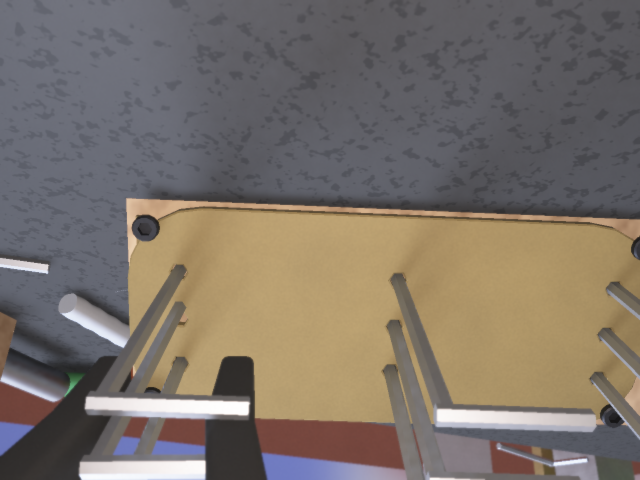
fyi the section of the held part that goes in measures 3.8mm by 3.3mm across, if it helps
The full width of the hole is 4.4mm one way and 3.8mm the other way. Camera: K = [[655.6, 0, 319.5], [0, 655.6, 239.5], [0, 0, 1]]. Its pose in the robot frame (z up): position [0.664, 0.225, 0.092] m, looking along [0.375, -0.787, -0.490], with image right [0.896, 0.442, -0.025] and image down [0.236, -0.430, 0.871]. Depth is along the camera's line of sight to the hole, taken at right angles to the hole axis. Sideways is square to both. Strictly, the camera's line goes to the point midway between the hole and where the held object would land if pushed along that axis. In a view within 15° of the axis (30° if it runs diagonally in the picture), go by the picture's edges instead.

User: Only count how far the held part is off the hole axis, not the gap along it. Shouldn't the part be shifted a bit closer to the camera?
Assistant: No
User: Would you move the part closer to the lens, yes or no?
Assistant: No
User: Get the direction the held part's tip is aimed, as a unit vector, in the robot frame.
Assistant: [0.29, -0.65, -0.71]
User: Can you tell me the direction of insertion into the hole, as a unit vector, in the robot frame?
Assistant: [0.28, -0.64, -0.72]
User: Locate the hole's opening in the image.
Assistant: x=179, y=319
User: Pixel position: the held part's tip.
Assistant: x=179, y=307
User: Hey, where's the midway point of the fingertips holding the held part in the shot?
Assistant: x=176, y=379
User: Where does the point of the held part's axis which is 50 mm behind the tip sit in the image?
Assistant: x=128, y=403
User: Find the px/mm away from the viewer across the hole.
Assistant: 3.4
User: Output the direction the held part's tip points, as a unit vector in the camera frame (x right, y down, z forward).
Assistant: [-0.01, -0.27, 0.96]
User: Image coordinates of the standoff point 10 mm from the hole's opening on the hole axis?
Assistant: x=171, y=334
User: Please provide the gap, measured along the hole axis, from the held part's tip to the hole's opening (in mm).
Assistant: 0.6 mm
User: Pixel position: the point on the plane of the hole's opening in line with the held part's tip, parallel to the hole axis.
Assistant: x=179, y=306
